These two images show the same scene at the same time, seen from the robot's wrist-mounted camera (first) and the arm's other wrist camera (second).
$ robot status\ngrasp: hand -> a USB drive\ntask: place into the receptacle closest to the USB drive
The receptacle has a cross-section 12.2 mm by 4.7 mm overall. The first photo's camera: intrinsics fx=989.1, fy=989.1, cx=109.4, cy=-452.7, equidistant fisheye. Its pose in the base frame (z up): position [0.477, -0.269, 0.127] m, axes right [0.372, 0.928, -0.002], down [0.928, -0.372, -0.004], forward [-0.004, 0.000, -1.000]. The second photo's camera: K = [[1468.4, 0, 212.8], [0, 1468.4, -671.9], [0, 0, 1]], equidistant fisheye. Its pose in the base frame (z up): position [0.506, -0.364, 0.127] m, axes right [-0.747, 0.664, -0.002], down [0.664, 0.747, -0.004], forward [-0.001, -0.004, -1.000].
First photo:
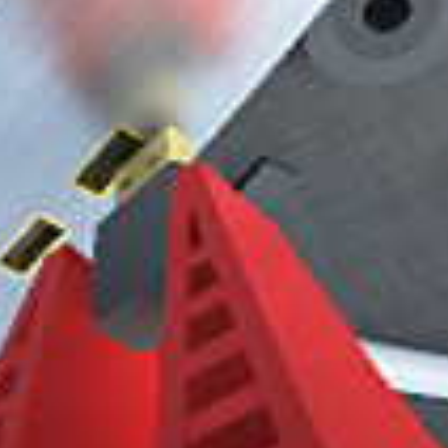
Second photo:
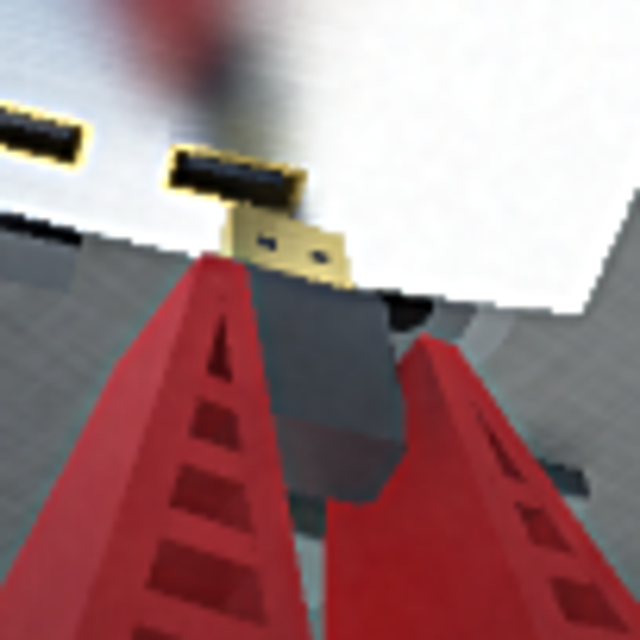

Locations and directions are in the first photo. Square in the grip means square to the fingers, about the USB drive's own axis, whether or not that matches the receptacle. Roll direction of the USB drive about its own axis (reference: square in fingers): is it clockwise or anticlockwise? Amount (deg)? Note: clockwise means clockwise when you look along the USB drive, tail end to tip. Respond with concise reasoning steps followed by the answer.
Across its tip, its midline runs from (139, 150) to (163, 165)
Square in the fingers, that would run from (141, 148) to (161, 166)
So it's rolled about 9° anticlockwise
=> Anticlockwise, 9°

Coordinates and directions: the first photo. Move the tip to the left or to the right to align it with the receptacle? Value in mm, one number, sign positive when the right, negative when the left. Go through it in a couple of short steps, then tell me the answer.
Tip at (151, 157), receptacle at (109, 162)
Gap along the axis ≈ 2.6 mm
Pushed straight in, it lands at (151, 148)
Its miss has a component of 42.4 px to the right
Scale that way ≈ 6.92 px/mm
Offset = 42.4 / 6.92 = 6.1 mm
=> -6.1

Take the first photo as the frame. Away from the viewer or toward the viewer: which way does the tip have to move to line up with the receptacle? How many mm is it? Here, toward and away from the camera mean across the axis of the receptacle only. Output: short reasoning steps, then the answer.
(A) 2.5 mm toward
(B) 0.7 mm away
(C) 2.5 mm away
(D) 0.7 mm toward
The first photo: tip at (151, 157), receptacle at (109, 162)
The second photo: tip at (281, 234), receptacle at (232, 181)
Let g be the gap along the axis, d the offset away from the first photo's camera, and s the offset to the right in the first photo
s ≈ 6.1 mm
In the first photo it looks -0.7 mm out along the axis: 0.58 g + 0.81 d - 0.03 s = -0.7
In the second photo it looks 4.5 mm across the axis (right is positive): -0.94 d + 0.35 s = 4.5
Solving: g = 2.6 mm, d = -2.5 mm
=> C

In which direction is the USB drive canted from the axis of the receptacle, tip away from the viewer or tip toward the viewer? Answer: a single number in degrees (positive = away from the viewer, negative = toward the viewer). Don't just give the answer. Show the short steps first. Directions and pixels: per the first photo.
If it were straight, the USB drive would be seen about 35° from end-on
It's seen about 35° from end-on
Its tail end leans 35 - 35 = 0°
=> 0
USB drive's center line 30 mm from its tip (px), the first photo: (160, 293)
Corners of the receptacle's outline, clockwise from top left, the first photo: (119, 128), (146, 143), (98, 195), (72, 181)
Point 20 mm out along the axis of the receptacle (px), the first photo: (108, 246)
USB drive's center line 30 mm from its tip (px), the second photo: (295, 435)
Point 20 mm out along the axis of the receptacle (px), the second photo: (235, 302)
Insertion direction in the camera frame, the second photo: [0.00, 0.00, 1.00]
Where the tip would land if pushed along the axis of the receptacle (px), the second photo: (280, 219)
